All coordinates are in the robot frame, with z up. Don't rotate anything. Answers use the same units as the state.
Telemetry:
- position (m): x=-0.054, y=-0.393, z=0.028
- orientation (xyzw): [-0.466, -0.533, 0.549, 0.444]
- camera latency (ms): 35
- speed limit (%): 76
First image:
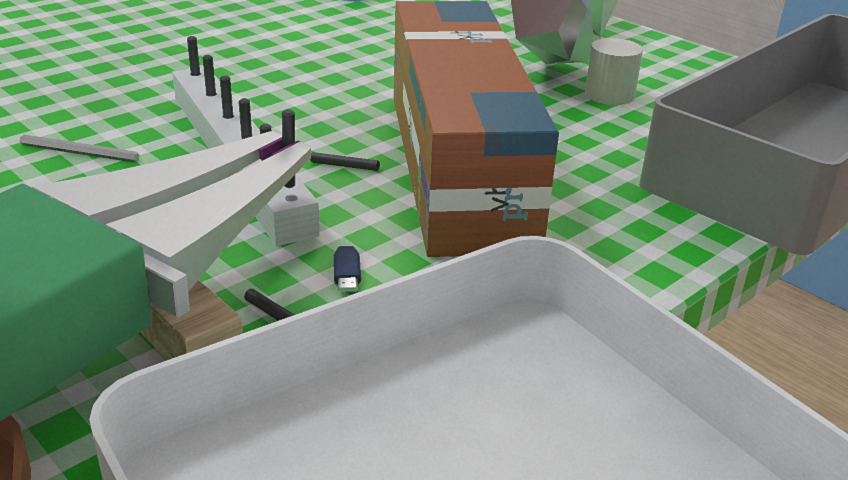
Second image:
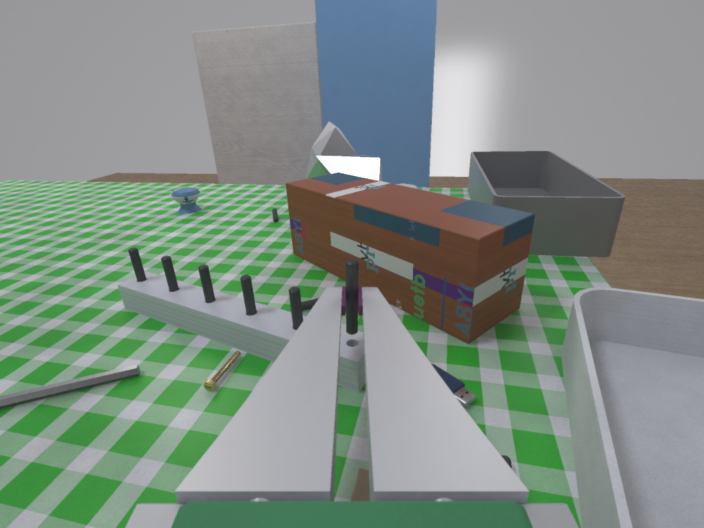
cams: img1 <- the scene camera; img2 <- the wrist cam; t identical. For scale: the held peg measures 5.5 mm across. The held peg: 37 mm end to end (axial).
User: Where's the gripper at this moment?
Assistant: x=-0.054, y=-0.393, z=0.028
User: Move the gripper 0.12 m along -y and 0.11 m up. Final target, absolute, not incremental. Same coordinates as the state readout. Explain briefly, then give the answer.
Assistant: Now at x=-0.054, y=-0.393, z=0.028
Move by x=0.000, y=-0.120, z=0.110
x: -0.054 + 0.000 = -0.054
y: -0.393 - 0.120 = -0.513
z: 0.028 + 0.110 = 0.138
So: x=-0.054, y=-0.513, z=0.138
